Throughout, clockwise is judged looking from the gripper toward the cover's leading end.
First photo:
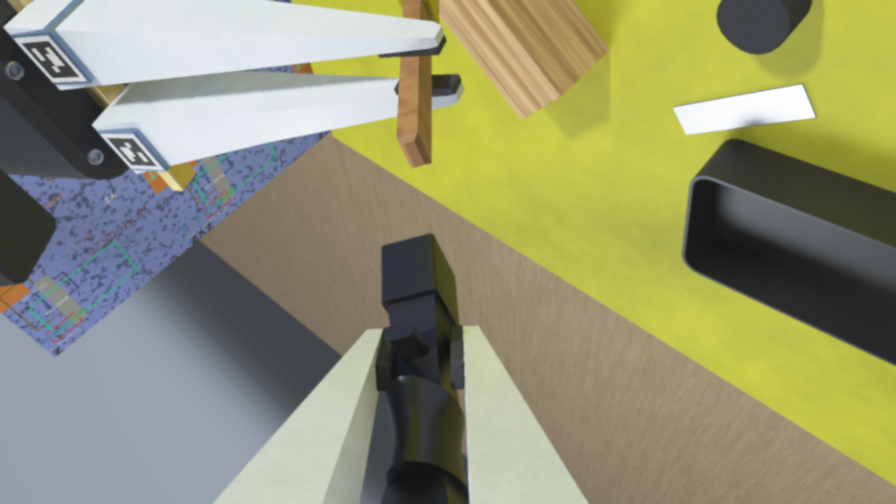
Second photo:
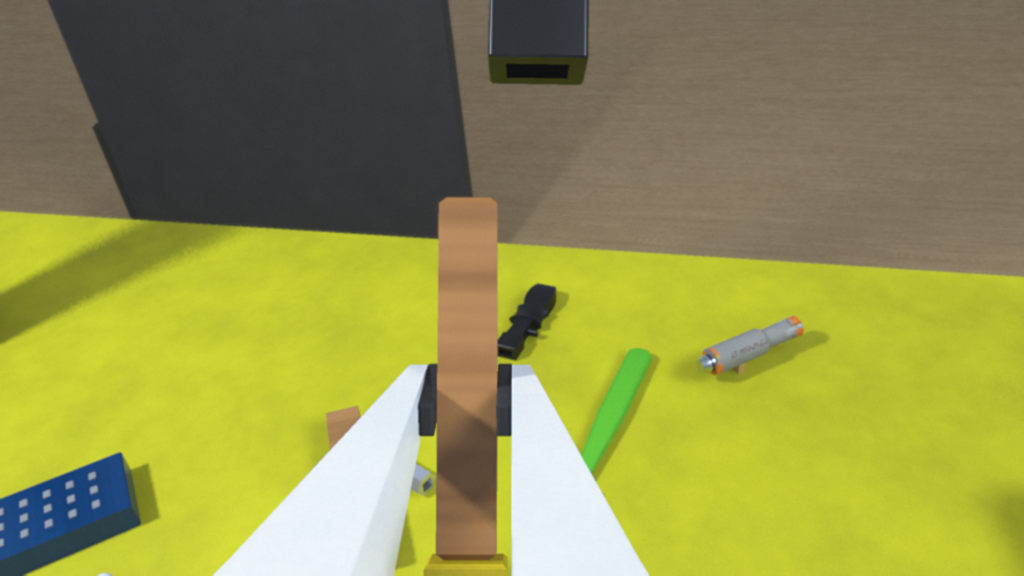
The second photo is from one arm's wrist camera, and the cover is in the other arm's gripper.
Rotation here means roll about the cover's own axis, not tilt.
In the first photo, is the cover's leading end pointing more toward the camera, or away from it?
Away
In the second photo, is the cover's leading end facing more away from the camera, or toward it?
Toward
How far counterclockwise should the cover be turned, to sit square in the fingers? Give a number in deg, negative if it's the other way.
-16
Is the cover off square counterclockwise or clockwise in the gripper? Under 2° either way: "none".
Counterclockwise
